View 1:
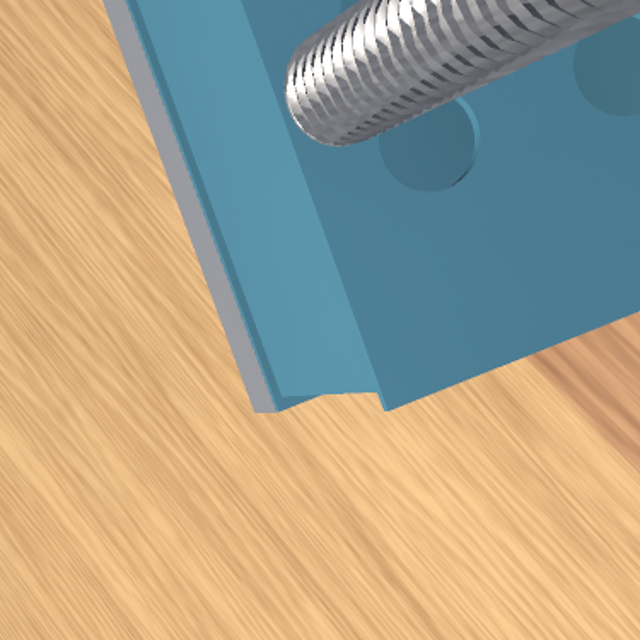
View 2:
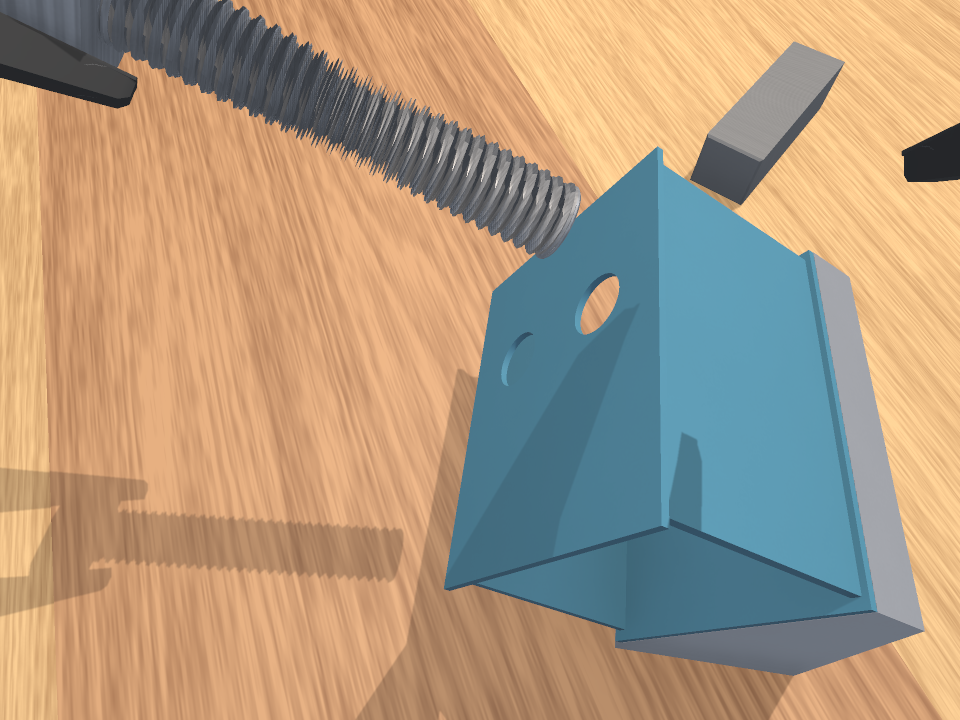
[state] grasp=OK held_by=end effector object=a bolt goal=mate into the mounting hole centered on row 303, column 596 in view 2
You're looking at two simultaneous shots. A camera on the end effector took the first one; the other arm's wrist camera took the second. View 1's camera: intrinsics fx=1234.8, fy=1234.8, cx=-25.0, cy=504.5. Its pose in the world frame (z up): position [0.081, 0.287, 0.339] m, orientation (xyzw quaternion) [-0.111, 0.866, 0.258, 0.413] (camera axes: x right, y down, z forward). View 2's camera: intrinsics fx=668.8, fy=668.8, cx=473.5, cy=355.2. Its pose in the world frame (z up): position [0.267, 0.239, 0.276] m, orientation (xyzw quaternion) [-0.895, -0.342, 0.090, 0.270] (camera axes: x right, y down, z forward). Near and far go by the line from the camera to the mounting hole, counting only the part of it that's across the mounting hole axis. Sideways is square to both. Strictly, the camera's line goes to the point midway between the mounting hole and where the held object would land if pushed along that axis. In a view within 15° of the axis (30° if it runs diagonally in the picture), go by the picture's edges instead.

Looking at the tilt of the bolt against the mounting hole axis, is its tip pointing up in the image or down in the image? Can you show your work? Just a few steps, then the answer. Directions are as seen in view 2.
Tip at (559, 223)
50 mm back along its center line: (369, 125)
If it were straight, that would be at (375, 116)
The difference has a component of 10.3 px down in the image
At about 4.7 px/mm, that's 10.3 / 4.7 = 2.2 mm
Its tail end leans asin(2.2 / 50) = 3° that way, so its tip points up in the image
Final answer: Up
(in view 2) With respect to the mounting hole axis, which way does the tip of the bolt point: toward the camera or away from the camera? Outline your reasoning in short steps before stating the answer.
If it were straight, the bolt would be seen about 67° from end-on
It's seen about 72° from end-on
Its tail end leans 72 - 67 = 5° away from the camera, so its tip points toward the camera
Final answer: Toward
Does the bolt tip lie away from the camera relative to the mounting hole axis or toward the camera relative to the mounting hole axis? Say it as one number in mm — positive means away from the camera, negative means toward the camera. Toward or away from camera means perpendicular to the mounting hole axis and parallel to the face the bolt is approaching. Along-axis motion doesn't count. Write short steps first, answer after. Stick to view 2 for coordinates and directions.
View 2: tip at (559, 223), mounting hole at (596, 303)
View 1: tip at (336, 89), mounting hole at (429, 139)
Let g be the gap along the axis, d the offset away from view 2's camera, and s the offset downward in view 2
s ≈ -13.8 mm
In view 2 it looks 17.1 mm out along the axis: 0.87 g + 0.49 d + 0.02 s = 17.1
In view 1 it looks -14.7 mm across the axis (down is positive): 0.81 d - 0.59 s = -14.7
Solving: g = 35.9 mm, d = -28.2 mm
Final answer: -28.2
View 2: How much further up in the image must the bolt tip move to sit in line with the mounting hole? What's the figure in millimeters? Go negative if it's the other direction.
-13.8
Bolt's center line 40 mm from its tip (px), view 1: (466, 13)
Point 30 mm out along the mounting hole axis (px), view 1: (502, 101)
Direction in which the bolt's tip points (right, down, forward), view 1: [-0.16, -0.07, 0.99]
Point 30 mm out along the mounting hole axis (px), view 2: (515, 260)
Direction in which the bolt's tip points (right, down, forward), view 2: [0.88, 0.38, 0.28]
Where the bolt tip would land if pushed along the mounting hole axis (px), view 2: (667, 286)
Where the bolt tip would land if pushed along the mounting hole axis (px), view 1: (273, 136)
